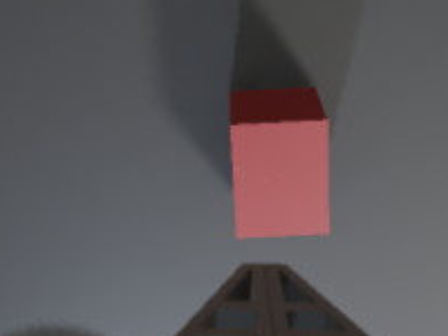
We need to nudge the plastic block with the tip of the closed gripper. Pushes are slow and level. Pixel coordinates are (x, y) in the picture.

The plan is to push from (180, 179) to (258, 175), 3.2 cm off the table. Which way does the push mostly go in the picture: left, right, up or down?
right

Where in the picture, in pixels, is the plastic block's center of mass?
(277, 160)

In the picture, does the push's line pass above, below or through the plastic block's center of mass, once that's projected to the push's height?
Through it

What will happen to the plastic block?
It slides along with almost no turn.
